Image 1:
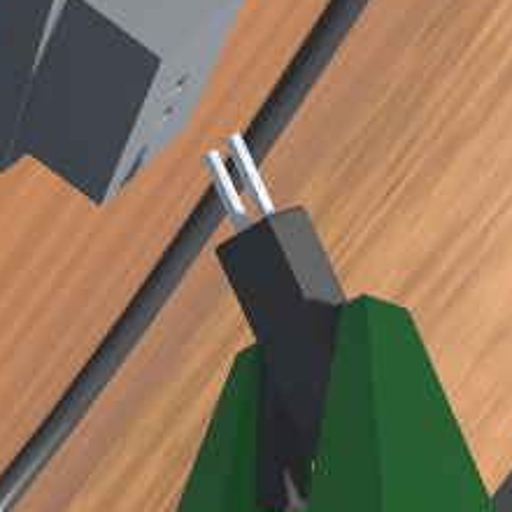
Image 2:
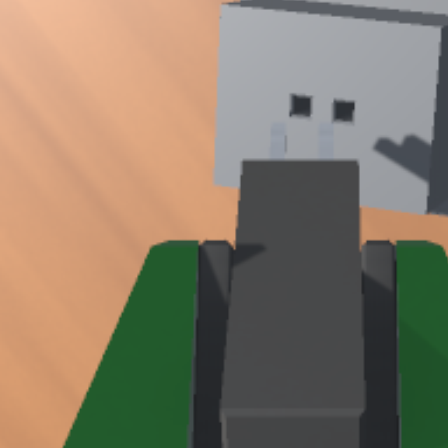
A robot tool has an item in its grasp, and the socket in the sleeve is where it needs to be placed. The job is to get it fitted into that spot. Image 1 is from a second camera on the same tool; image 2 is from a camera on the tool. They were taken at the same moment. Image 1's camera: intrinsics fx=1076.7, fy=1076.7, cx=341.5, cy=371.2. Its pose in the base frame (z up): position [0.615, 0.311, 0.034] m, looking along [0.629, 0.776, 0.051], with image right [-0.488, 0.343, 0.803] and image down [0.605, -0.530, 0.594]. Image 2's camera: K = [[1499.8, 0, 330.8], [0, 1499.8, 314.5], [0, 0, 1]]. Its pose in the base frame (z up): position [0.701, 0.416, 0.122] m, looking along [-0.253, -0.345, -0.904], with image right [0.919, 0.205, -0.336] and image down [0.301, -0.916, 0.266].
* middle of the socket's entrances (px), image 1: (174, 99)
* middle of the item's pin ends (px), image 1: (220, 145)
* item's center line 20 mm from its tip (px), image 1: (316, 354)
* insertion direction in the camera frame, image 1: [-0.80, -0.59, -0.05]
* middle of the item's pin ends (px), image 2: (302, 129)
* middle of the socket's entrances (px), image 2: (322, 109)
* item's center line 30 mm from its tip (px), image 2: (294, 395)
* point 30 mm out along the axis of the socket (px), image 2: (149, 181)
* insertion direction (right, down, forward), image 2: [0.34, -0.27, 0.90]
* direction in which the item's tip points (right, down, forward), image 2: [0.00, -0.61, 0.79]
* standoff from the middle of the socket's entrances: 5.5 mm
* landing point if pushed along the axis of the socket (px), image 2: (327, 118)
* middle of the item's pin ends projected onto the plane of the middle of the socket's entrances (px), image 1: (168, 106)
